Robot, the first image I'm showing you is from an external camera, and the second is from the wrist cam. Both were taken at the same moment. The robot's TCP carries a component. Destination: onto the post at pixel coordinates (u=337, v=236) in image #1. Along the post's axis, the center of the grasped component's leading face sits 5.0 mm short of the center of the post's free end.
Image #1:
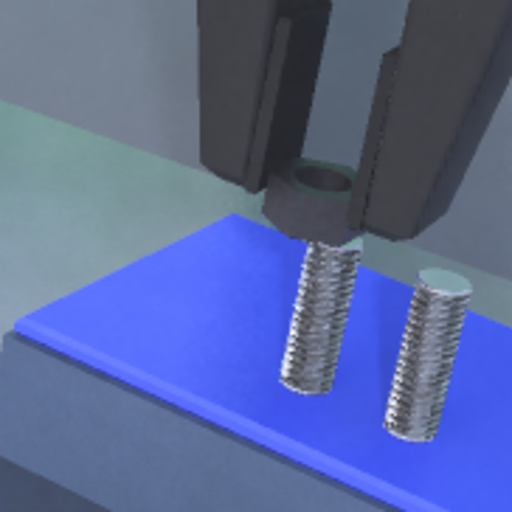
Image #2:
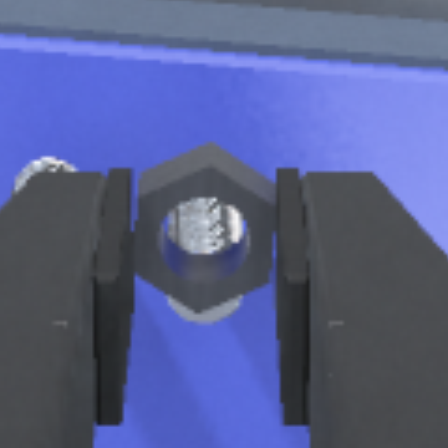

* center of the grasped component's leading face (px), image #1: (313, 224)
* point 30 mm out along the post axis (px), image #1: (379, 37)
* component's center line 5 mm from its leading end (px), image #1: (320, 191)
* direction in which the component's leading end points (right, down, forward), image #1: [-0.18, 0.92, 0.33]
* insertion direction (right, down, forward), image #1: [-0.18, 0.92, 0.33]
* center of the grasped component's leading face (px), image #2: (204, 213)
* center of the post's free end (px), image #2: (204, 289)
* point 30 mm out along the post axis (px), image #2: (201, 433)
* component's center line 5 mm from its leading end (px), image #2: (204, 233)
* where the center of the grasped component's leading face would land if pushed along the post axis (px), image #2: (205, 194)
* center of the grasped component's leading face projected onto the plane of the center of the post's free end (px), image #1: (306, 257)
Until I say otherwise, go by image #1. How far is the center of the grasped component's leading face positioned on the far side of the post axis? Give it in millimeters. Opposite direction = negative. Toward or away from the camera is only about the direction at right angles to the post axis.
-9.4
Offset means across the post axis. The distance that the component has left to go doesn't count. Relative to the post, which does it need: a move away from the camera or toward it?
away
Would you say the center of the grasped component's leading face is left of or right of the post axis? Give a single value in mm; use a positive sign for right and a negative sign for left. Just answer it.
-3.5
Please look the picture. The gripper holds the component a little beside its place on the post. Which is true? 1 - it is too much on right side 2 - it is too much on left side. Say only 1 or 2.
2
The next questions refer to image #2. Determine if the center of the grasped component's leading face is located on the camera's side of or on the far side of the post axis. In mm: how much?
10.0 mm to the camera's side
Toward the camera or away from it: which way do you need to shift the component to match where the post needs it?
Away
